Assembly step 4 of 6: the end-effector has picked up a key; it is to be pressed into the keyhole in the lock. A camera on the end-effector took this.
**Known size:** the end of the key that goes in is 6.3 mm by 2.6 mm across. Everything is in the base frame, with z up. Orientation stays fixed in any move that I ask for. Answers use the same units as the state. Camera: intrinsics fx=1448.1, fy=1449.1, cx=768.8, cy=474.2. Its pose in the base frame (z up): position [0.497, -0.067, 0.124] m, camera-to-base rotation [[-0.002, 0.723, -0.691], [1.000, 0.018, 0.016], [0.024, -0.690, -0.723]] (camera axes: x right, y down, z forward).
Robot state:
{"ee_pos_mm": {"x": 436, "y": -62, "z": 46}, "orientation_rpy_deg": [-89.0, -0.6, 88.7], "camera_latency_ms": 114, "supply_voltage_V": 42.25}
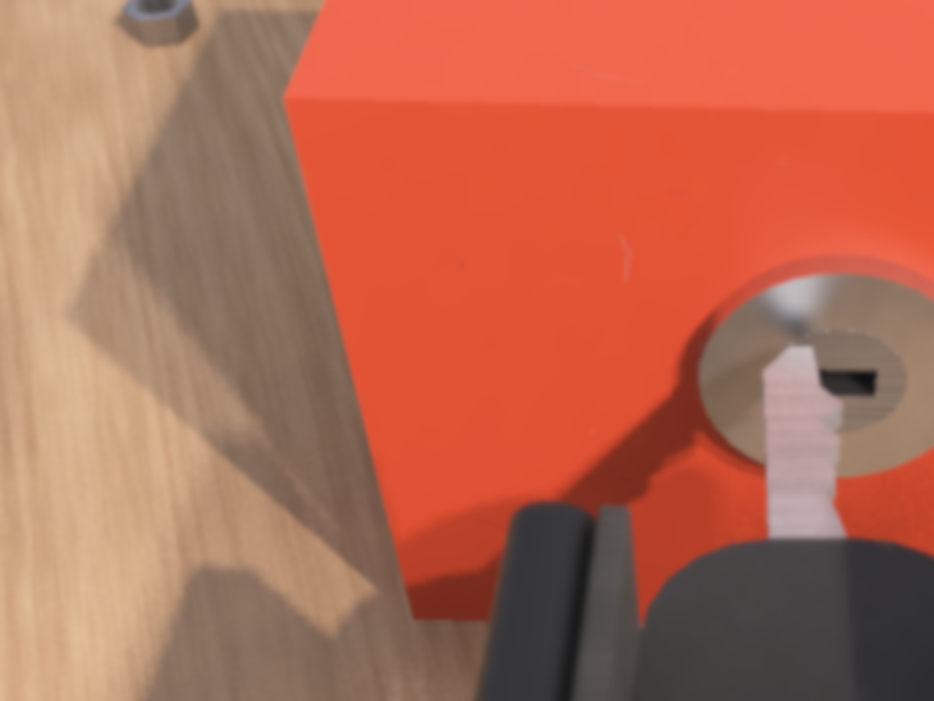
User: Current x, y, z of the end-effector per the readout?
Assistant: {"x": 436, "y": -62, "z": 46}
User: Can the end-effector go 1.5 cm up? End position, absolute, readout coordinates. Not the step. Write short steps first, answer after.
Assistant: Now at {"x": 436, "y": -62, "z": 46}
Move by {"x": 0, "y": 0, "z": 15}
x: 436 + 0 = 436
y: -62 + 0 = -62
z: 46 + 15 = 61
Answer: {"x": 436, "y": -62, "z": 61}
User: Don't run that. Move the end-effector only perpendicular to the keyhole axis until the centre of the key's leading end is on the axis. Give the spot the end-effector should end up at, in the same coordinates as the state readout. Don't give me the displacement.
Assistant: {"x": 436, "y": -59, "z": 41}
